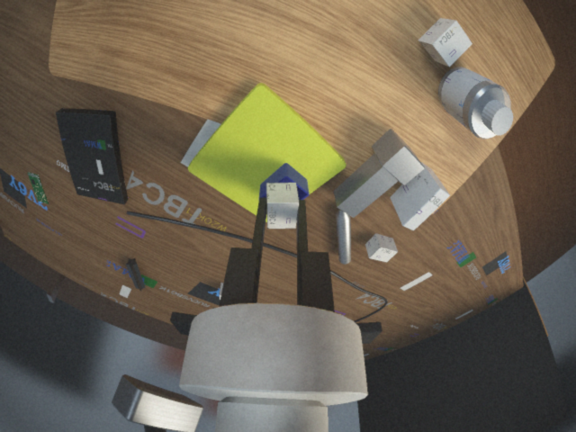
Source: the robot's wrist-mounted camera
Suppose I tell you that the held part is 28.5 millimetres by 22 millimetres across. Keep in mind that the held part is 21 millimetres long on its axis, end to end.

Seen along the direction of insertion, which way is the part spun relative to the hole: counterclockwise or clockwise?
It's spun counterclockwise.
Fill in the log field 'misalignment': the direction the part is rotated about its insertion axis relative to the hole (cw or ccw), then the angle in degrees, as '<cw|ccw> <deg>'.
ccw 42
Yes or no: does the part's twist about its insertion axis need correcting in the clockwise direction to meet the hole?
Yes
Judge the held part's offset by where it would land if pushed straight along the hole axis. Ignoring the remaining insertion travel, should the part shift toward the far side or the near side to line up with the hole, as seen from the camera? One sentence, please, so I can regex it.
It should shift toward the far side.
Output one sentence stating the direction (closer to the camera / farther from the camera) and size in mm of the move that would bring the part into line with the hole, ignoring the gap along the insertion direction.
Move it 3.8 mm farther from the camera.
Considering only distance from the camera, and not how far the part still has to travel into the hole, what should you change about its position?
Move it farther from the camera
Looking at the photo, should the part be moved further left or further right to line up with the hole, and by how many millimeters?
Further right, 2.5 mm
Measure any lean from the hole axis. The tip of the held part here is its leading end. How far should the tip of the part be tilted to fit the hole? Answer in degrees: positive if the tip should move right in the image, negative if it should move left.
+4°
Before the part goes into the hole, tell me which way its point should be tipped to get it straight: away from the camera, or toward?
Away
